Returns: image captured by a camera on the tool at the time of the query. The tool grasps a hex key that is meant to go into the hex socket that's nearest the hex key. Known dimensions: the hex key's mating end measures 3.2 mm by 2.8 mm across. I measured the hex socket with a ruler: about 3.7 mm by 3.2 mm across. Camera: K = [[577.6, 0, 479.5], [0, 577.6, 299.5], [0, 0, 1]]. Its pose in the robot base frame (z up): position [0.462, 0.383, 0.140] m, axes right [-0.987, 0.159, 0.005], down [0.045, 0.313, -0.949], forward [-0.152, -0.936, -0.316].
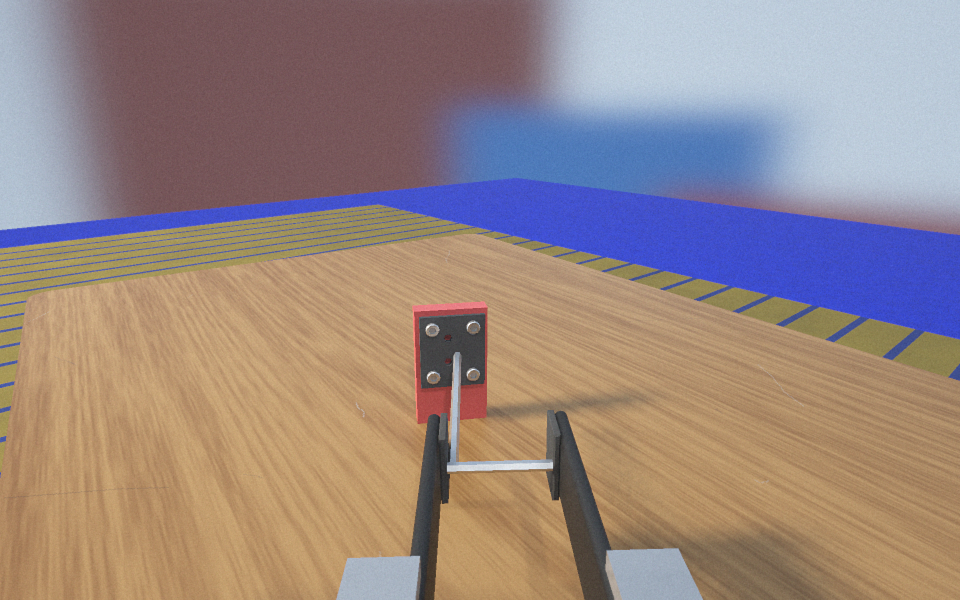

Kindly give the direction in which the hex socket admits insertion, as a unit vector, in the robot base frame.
[0.03, -1.00, 0.00]

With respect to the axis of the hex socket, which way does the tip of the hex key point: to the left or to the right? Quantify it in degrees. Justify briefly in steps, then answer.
Tip at [457, 355]
50 mm back along its center line: [455, 414]
If it were straight, that would be at [480, 414]
The difference has a component of 23.4 px to the left
At about 3.0 px/mm, that's 23.4 / 3.0 = 7.8 mm
Its back end leans asin(7.8 / 50) = 9° that way, so its tip points to the right
Final answer: Right, 9 degrees

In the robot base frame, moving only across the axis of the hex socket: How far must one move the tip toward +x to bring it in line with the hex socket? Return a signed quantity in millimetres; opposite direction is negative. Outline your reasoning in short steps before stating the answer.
Move to the right ≈ -1.3 mm, along [-0.95, -0.03, 0.31]
Move away from the viewer ≈ -1.7 mm, along [-0.31, -0.01, -0.95]
x: -1.3 × -0.95 + -1.7 × -0.31 = 1.8 mm
Final answer: 1.8

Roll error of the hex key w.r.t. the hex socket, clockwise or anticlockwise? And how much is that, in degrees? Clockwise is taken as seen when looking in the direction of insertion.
Can't tell exactly from this view: somewhere between 8 degrees clockwise and 27 degrees anticlockwise. I'd look again from closer, or from another side.

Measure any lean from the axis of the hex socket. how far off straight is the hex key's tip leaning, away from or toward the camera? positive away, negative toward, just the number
+4°

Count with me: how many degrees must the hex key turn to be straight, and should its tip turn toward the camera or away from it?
4 degrees, toward the camera.

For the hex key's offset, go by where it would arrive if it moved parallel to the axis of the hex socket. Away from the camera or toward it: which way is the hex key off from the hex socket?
away

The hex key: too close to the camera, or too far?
Too far

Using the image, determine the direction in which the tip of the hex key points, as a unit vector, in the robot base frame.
[-0.14, -0.99, -0.01]

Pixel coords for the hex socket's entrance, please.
[448, 338]

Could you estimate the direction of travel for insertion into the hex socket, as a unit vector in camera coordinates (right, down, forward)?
[-0.19, -0.31, 0.93]

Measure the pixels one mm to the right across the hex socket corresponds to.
2.3

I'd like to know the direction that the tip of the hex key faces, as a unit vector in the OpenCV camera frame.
[-0.02, -0.31, 0.95]

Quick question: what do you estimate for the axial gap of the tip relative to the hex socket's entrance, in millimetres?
16.0 mm

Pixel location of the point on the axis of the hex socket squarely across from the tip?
[453, 352]

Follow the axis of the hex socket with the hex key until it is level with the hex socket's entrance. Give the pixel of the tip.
[452, 340]

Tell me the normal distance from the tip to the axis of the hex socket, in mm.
2.2 mm
